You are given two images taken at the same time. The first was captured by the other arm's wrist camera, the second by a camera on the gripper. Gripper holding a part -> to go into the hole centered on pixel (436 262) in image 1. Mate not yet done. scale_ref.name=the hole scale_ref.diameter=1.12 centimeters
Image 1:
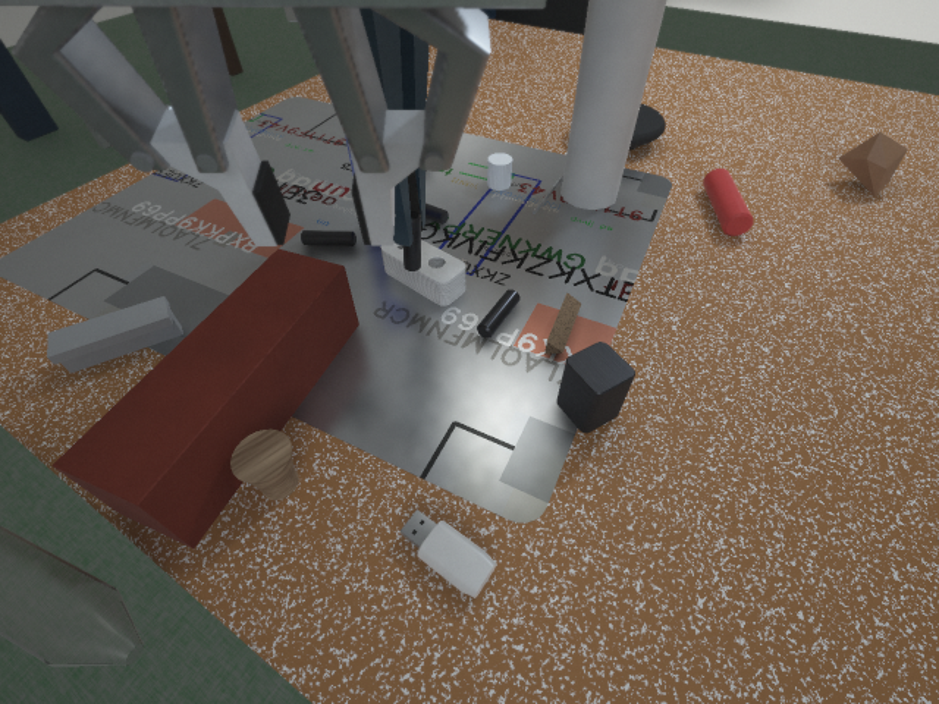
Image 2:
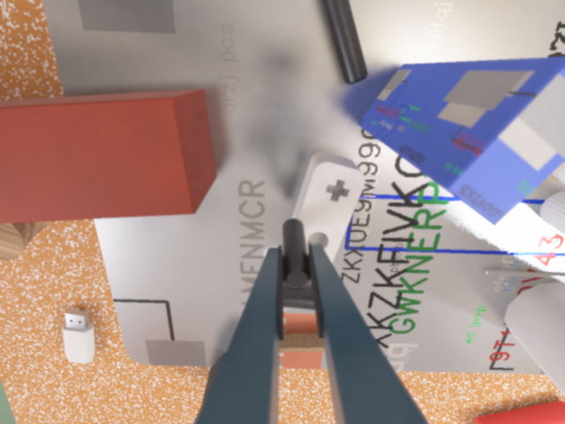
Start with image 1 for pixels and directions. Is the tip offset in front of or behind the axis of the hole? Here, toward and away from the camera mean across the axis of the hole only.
In front
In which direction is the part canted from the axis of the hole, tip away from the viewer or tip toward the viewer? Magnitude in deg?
Away, 1.7°
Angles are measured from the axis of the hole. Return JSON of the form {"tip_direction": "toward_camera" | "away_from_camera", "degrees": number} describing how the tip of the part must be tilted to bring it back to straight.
{"tip_direction": "toward_camera", "degrees": 1.7}
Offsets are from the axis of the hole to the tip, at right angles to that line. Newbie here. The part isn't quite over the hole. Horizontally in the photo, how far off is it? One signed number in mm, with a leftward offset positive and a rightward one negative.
+16 mm
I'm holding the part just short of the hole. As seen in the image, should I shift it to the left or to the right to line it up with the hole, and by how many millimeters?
To the right, 16 mm
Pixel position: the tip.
(412, 267)
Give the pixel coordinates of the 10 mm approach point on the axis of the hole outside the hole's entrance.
(435, 249)
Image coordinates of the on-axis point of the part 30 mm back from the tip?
(411, 228)
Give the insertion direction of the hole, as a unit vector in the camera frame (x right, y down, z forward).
[0.01, 0.66, 0.75]
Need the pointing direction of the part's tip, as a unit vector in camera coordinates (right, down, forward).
[-0.07, 0.65, 0.76]
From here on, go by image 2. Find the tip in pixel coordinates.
(292, 226)
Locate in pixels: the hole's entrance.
(318, 241)
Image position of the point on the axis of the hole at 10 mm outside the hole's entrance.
(320, 252)
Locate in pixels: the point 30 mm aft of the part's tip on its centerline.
(296, 264)
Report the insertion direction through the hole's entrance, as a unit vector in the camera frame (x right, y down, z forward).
[0.00, -0.42, 0.91]
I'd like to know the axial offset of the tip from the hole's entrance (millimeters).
2 mm
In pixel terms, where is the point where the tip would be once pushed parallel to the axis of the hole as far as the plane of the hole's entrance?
(292, 224)
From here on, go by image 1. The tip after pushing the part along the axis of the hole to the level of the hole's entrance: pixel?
(412, 270)
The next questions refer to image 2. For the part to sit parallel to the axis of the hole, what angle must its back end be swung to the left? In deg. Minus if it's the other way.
0.0
